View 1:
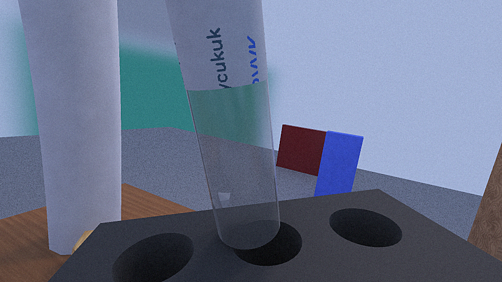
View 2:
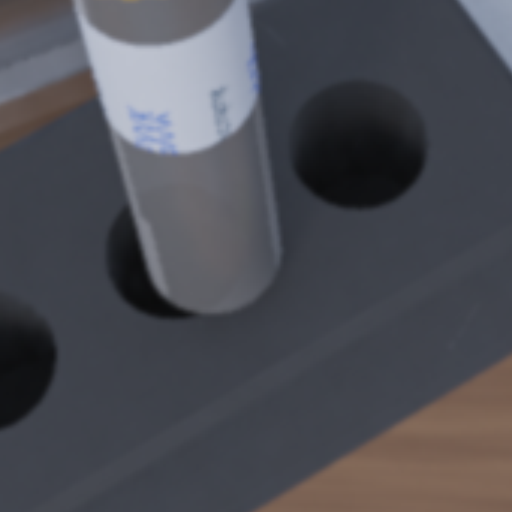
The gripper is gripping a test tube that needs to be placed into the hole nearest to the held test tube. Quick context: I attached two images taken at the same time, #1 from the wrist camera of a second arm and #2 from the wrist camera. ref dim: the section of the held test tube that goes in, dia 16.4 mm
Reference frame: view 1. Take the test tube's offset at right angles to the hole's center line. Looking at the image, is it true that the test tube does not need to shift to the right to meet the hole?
No
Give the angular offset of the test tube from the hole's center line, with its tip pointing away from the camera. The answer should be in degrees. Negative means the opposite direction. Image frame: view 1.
9
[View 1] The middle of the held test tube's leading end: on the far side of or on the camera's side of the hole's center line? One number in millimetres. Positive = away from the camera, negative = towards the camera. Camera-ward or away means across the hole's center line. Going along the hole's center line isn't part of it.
3.3
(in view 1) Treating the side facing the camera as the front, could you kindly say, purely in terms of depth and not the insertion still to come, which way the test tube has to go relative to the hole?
Toward the front
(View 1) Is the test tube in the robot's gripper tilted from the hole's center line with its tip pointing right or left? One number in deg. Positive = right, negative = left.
4
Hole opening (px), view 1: [266, 239]
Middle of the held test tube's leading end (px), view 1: [249, 226]
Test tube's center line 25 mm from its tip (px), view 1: [235, 139]
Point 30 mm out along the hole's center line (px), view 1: [261, 121]
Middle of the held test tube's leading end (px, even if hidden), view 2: [214, 256]
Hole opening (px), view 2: [174, 250]
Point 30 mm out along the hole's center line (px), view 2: [140, 161]
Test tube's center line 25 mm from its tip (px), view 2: [192, 148]
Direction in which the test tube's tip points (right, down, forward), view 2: [0.12, 0.60, 0.79]
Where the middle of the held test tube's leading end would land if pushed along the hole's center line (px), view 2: [216, 260]
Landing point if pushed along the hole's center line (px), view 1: [249, 232]
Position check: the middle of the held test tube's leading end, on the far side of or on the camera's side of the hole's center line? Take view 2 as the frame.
Camera's side
